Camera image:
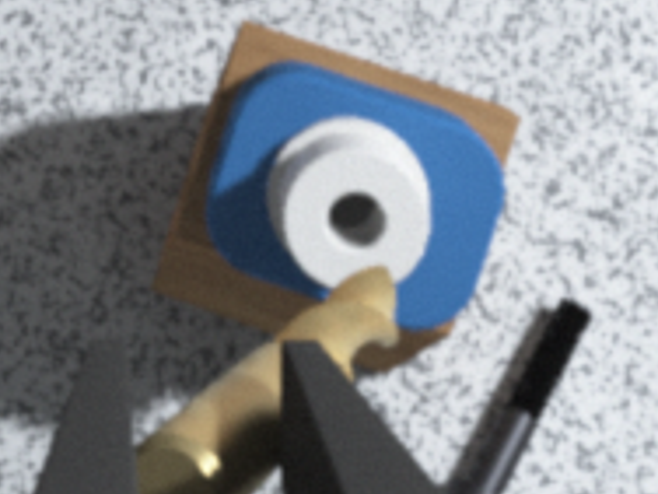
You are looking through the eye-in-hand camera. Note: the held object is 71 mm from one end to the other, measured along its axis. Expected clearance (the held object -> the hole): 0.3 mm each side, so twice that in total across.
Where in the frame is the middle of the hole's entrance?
x=355, y=221
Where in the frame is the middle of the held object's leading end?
x=378, y=302
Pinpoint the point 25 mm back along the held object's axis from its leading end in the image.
x=323, y=352
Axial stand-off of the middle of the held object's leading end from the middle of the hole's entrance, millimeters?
Can't tell exactly from nearly end-on: about 63 to 92 mm. A look from the side would settle it.
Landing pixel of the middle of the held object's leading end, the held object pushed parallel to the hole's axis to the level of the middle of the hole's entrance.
x=336, y=174
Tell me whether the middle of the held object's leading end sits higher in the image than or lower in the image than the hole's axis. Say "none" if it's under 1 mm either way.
Higher
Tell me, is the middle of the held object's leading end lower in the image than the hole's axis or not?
No
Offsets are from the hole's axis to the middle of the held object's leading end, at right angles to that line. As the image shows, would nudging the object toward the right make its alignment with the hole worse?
No
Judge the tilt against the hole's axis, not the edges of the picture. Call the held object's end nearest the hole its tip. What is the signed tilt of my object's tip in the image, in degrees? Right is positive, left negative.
16°
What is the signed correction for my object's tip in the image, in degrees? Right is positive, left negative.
-16°
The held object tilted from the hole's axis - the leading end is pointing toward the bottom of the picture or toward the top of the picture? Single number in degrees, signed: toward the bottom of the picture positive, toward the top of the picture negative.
1
